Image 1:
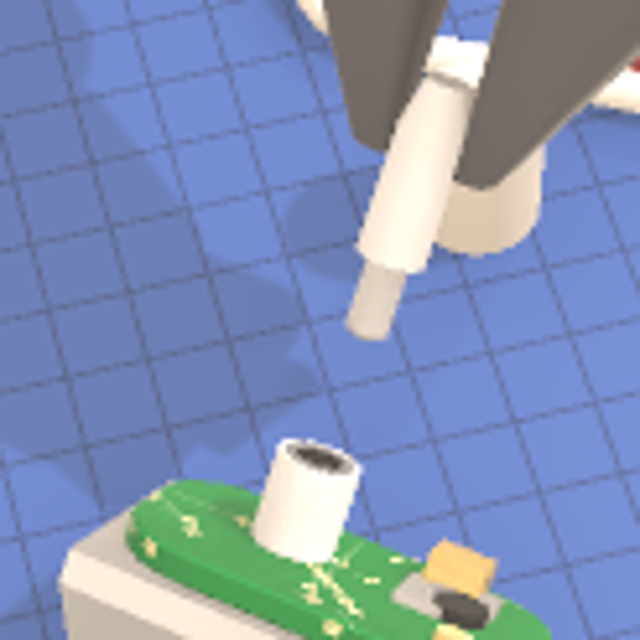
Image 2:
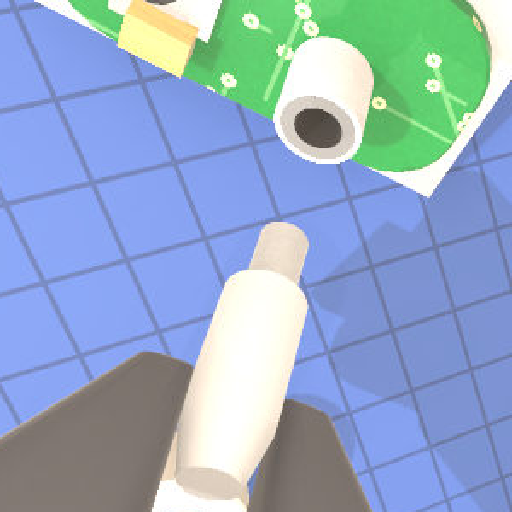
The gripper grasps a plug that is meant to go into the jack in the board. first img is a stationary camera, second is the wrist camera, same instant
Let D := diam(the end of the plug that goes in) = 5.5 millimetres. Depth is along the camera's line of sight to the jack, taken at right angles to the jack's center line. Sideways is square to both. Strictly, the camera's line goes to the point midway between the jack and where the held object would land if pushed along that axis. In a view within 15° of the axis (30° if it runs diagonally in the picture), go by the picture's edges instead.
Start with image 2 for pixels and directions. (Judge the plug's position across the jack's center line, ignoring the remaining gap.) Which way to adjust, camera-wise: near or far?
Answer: Near.
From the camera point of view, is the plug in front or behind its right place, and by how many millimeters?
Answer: Behind, 3.7 mm
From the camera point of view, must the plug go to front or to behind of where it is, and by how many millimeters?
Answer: To front, 3.7 mm
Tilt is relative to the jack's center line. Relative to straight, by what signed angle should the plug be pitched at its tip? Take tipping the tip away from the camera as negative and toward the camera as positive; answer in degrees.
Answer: +3°
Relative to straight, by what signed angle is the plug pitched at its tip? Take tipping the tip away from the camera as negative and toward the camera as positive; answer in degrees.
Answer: -3°
